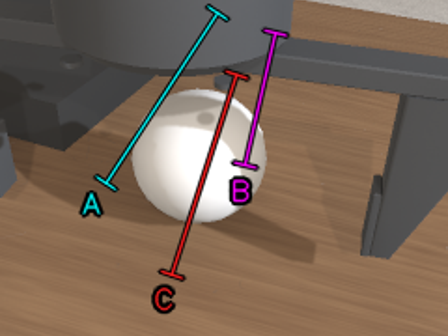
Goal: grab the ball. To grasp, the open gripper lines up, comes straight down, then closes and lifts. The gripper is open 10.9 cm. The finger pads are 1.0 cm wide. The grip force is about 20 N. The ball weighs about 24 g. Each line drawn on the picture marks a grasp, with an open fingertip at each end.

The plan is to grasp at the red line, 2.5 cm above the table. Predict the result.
It's held firmly, and lifts cleanly.
